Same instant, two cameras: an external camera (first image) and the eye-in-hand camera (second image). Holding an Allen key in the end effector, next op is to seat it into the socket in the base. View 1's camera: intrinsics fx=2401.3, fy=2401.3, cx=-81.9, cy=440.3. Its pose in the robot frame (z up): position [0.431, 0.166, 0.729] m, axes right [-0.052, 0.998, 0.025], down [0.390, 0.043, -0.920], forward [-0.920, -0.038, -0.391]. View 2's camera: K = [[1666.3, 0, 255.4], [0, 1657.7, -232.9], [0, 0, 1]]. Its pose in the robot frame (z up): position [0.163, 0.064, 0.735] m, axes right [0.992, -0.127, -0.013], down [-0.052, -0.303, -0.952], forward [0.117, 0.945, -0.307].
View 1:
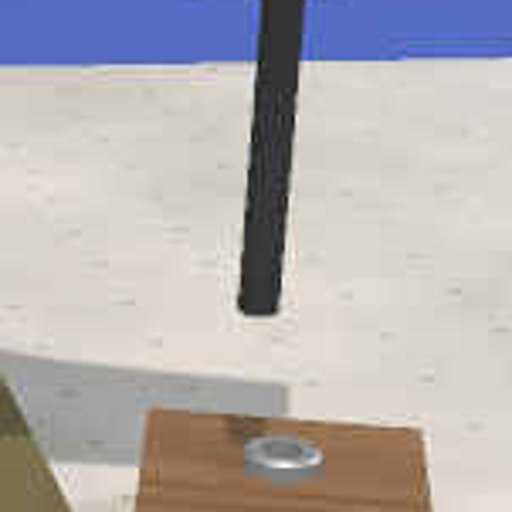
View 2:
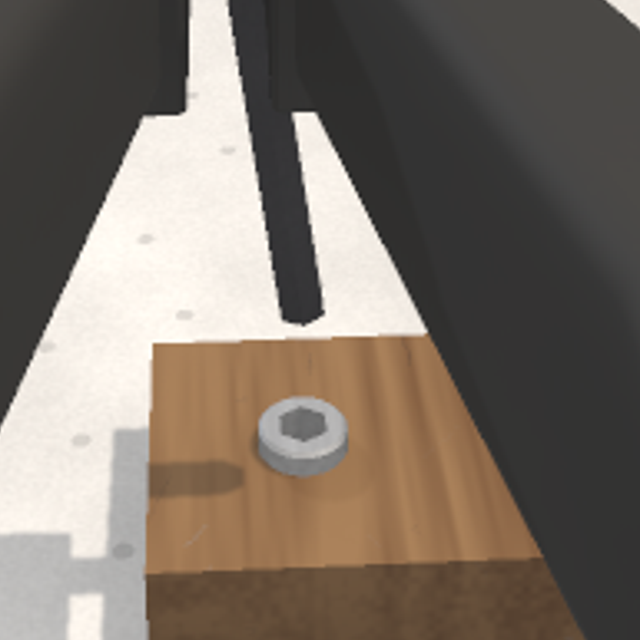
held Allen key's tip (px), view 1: [257, 313]
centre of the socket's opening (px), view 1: [283, 449]
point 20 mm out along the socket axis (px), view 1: [298, 279]
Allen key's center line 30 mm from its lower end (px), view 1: [280, 37]
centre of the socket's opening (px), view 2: [302, 424]
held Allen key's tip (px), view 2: [302, 312]
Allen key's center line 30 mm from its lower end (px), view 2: [254, 22]
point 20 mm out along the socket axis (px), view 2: [301, 246]
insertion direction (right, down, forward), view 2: [0.01, 0.95, 0.31]
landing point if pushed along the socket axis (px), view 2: [303, 453]
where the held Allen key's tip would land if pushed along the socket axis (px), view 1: [246, 445]

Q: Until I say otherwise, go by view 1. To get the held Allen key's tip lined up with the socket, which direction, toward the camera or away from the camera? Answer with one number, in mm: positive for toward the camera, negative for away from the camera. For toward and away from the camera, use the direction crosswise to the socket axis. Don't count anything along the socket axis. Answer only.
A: 0.1

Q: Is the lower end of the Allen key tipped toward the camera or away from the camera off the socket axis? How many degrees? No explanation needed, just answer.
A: toward, 8 deg

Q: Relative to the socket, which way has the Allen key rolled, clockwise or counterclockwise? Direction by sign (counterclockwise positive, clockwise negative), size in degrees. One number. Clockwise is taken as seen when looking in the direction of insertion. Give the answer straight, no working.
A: -1
